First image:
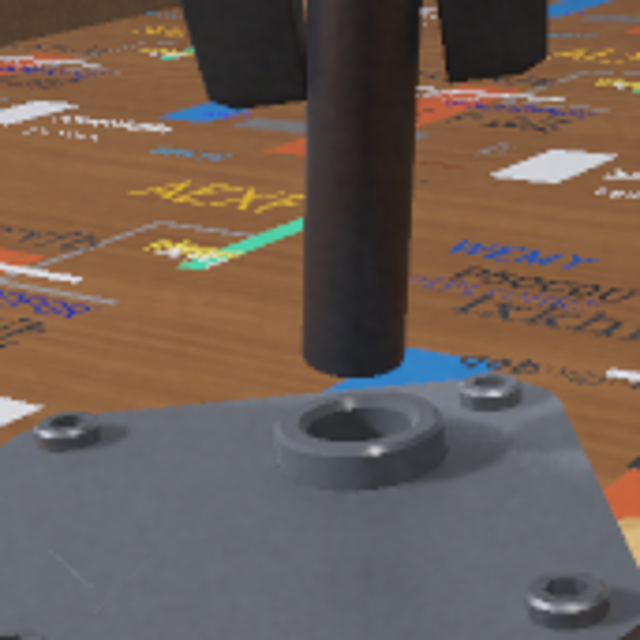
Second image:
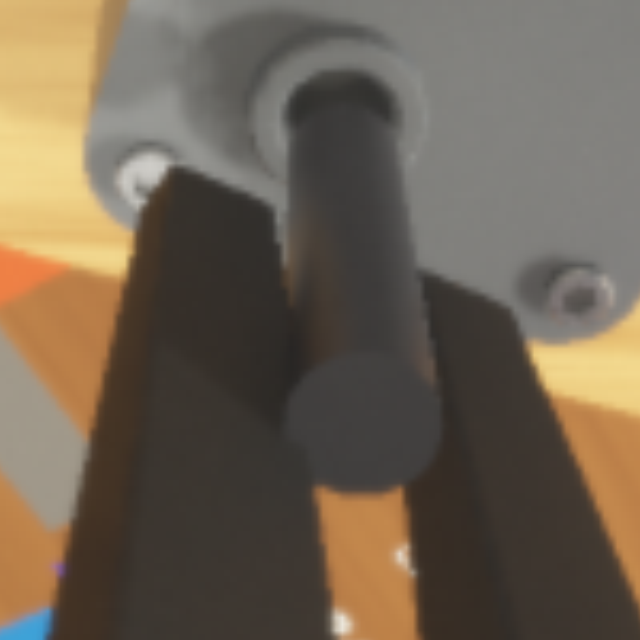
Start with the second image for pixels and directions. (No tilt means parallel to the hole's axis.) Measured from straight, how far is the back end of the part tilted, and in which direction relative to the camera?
11°, toward the camera

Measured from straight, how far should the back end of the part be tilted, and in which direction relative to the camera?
11°, away from the camera

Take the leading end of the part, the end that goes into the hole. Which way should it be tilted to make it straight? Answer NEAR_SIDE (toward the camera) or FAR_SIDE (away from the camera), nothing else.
NEAR_SIDE
